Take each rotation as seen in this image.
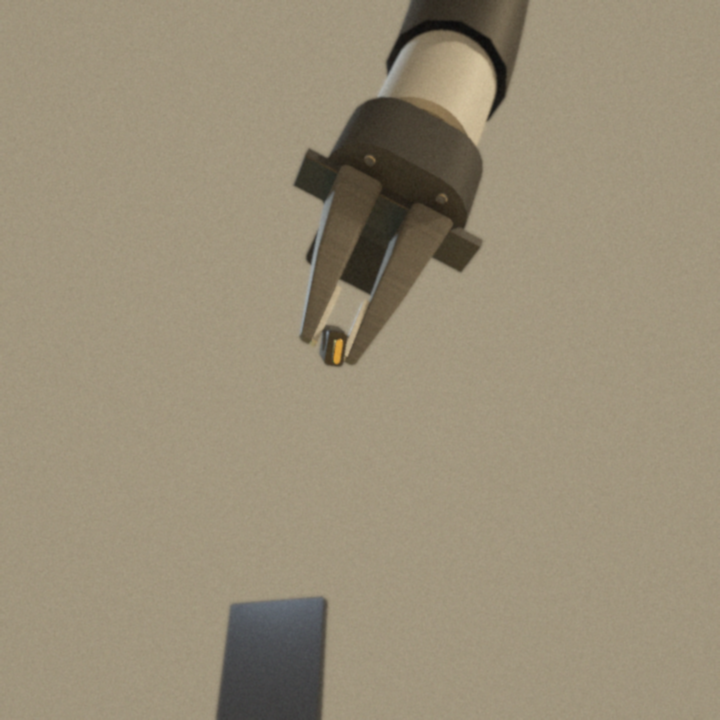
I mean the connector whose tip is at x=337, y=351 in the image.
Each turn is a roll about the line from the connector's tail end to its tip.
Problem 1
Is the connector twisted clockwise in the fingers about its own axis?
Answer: no

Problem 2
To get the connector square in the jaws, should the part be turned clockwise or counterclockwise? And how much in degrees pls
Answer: clockwise, 18 degrees
